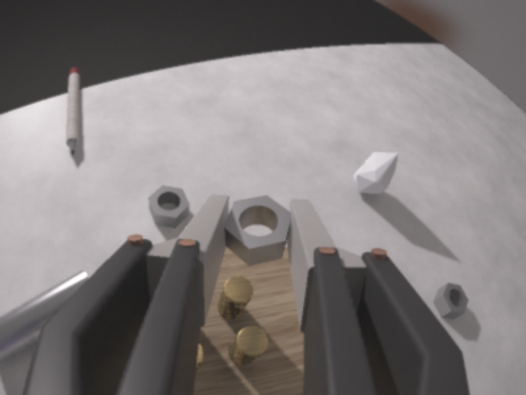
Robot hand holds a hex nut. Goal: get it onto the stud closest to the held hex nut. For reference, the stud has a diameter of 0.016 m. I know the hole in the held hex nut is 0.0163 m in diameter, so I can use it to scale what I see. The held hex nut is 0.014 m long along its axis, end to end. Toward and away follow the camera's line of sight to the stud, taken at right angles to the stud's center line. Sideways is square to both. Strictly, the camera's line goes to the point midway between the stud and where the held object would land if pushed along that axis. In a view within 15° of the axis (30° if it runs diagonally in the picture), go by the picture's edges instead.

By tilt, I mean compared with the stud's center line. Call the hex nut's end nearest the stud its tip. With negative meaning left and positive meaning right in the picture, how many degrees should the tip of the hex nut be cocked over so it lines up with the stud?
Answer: -12°
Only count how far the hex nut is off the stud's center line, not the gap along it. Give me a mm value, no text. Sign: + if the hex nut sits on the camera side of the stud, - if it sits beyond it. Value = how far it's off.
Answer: -9.6
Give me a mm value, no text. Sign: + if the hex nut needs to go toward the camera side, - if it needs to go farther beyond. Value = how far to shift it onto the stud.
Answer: 9.6
